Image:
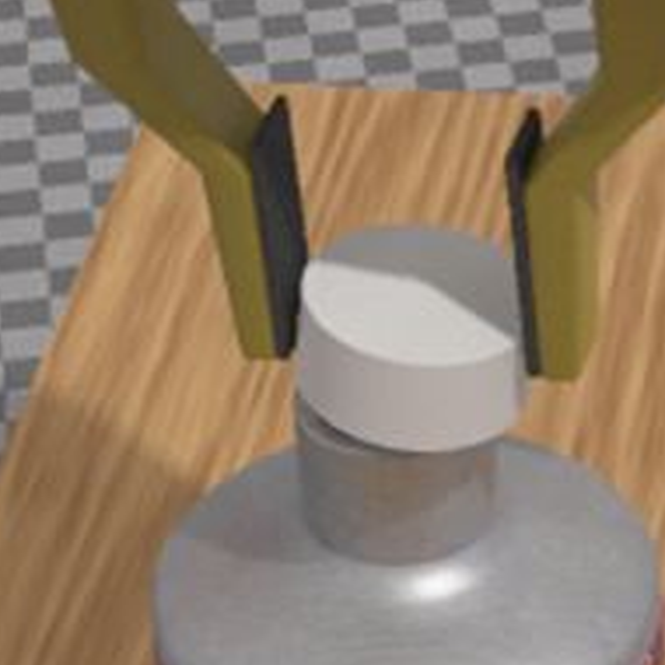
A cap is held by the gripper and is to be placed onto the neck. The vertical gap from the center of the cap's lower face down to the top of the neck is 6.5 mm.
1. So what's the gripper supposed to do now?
Swing the cap's upper end 7.5° left and 2.7° away from the camera, pivoting on its bottom. Move the cap 2.6 mm left and 6.2 mm away from the camera. Then push it straight on.
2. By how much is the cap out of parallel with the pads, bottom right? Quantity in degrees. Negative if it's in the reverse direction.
-11.1
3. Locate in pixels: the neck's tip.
(393, 394)
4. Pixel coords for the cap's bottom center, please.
(413, 378)
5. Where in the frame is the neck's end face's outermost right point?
(490, 388)
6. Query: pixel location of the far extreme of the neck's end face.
(390, 339)
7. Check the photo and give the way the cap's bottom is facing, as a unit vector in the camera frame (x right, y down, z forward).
[-0.06, 0.82, 0.57]
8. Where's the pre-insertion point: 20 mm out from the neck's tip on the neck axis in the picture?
(384, 261)
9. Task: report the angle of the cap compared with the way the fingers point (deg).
11.1
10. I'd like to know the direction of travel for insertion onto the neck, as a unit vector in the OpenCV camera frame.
[0.07, 0.85, 0.53]
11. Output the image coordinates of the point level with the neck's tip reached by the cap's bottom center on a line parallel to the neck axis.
(415, 421)
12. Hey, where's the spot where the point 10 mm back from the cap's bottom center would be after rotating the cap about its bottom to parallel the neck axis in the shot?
(409, 311)
